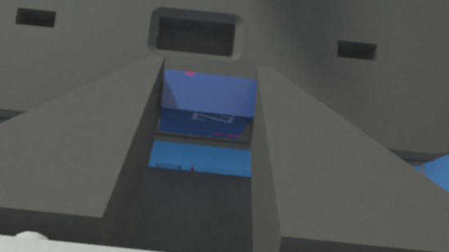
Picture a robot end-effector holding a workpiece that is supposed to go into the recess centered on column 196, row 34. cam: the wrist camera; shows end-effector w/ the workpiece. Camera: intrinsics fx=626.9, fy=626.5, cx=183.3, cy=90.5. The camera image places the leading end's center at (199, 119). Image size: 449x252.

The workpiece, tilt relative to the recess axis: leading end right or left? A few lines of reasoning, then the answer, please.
Leading end at (199, 119)
20 mm back along its center line: (207, 99)
If it were straight, that would be at (203, 99)
The difference has a component of 3.5 px right
At about 4.57 px/mm, that's 3.5 / 4.57 = 0.8 mm
Its tail end leans asin(0.8 / 20) = 2° that way, so its leading end points left
Final answer: Left

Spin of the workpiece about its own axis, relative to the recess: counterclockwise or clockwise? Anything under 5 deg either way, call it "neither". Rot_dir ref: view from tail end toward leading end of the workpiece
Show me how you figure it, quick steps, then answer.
Across its leading end, its midline runs from (160, 114) to (239, 123)
Matched to the recess, that would run from (160, 114) to (239, 123)
So it's rolled about 0°
Final answer: neither

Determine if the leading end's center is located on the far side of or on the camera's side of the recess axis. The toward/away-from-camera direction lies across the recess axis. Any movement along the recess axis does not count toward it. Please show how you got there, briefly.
Leading end at (199, 119), recess at (196, 34)
Gap along the axis ≈ 1.5 mm
Pushed straight in, it lands at (199, 120)
Its miss has a component of 85.2 px towards the camera
Scale that way ≈ 3.72 px/mm
Offset = 85.2 / 3.72 = 22.9 mm
Final answer: Camera's side
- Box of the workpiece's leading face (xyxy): [158, 98, 240, 139]
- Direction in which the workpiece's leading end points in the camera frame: [-0.05, 0.26, 0.96]
